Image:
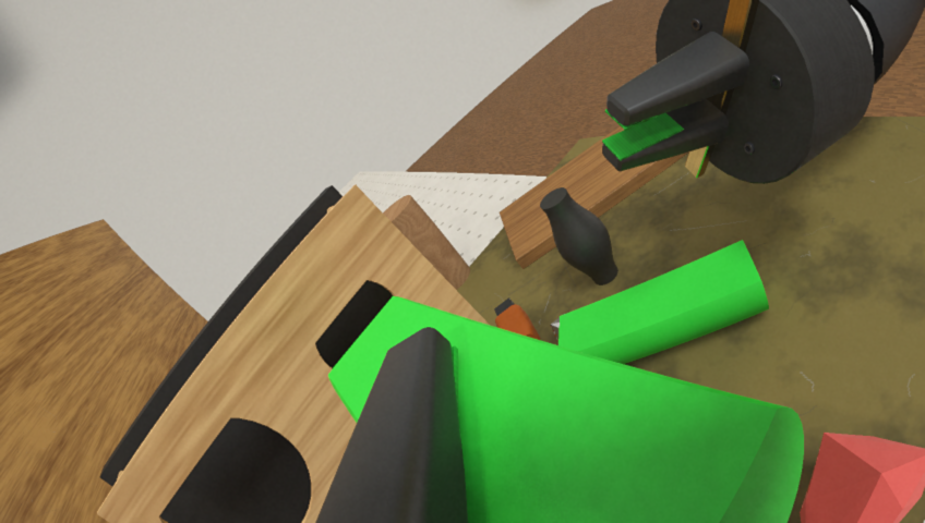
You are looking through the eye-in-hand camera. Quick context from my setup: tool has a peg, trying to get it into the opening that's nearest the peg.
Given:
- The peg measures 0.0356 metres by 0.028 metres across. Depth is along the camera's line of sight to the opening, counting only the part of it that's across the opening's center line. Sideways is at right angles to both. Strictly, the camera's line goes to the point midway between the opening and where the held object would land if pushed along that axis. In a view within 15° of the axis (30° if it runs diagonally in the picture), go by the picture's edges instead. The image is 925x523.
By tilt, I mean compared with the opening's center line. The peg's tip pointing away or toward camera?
away

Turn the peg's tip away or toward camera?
toward

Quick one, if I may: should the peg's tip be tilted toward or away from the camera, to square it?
Toward

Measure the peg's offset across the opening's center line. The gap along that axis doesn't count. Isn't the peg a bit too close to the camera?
Yes

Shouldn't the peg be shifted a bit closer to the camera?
No

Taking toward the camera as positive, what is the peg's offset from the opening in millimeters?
3.8 mm

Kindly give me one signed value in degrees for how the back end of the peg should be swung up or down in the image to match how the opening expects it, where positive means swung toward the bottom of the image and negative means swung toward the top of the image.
-4°

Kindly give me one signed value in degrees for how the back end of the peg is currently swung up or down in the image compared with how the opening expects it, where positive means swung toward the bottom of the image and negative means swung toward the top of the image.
+4°

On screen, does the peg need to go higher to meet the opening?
Yes
